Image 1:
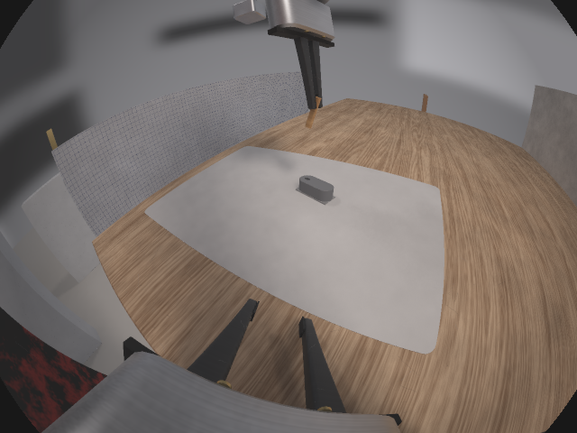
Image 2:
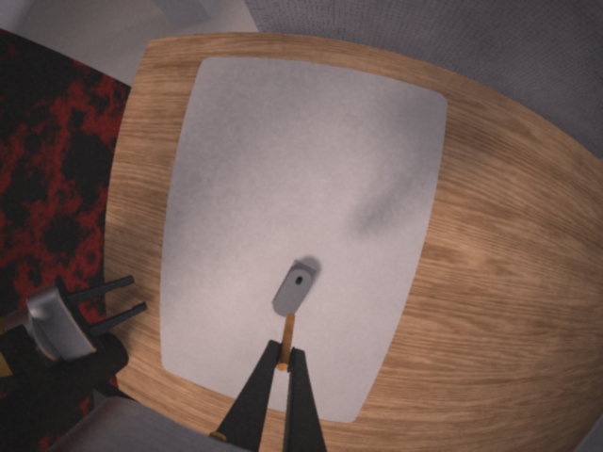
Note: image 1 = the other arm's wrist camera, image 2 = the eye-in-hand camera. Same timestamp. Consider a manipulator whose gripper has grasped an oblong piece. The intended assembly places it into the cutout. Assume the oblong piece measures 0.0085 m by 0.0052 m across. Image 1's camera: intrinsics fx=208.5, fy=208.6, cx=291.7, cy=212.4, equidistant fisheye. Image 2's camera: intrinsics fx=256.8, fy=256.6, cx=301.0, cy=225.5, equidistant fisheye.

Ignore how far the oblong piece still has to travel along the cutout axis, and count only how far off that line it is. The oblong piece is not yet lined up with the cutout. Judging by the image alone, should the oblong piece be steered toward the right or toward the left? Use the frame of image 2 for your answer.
Toward the right

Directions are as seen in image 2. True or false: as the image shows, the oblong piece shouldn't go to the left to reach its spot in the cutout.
True

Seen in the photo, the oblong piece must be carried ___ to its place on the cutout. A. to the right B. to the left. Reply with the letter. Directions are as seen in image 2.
A

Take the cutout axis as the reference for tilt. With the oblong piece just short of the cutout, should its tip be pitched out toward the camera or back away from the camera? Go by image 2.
Back away from the camera
